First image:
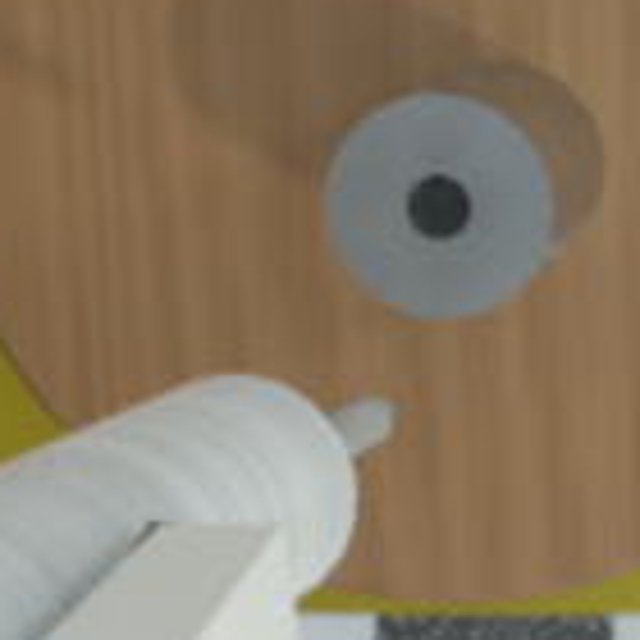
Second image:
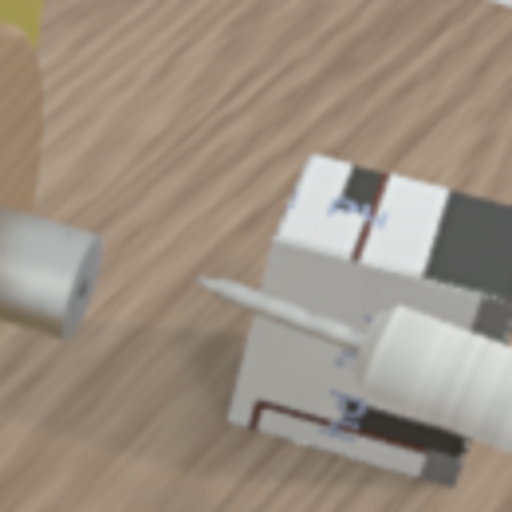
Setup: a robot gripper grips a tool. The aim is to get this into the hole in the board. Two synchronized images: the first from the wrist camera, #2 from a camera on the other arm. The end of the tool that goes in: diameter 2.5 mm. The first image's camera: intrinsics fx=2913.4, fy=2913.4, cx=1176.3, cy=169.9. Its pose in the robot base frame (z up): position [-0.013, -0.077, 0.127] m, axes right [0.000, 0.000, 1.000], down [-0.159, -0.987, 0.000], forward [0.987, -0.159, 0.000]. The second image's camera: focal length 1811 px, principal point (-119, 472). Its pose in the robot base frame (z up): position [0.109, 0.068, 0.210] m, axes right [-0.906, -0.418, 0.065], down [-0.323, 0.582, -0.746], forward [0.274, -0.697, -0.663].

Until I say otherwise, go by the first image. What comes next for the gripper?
Tilt the tool's back end 4 deg toward the bottom of the picture, pivoting on its tip. Shift the tool 9.2 mm toward the top of the picture. Then slide it straight in.
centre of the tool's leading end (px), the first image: (389, 408)
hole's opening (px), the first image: (438, 207)
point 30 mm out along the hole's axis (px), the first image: (281, 314)
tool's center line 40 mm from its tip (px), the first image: (92, 574)
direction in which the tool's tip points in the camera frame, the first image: [0.03, -0.09, 1.00]
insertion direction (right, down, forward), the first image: [0.00, -0.16, 0.99]
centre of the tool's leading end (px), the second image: (196, 279)
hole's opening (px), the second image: (82, 288)
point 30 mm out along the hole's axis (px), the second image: (327, 365)
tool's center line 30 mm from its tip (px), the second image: (434, 371)
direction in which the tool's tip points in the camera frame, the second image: [-0.87, -0.39, 0.30]
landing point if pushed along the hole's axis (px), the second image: (108, 252)
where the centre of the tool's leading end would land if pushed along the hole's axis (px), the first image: (441, 361)
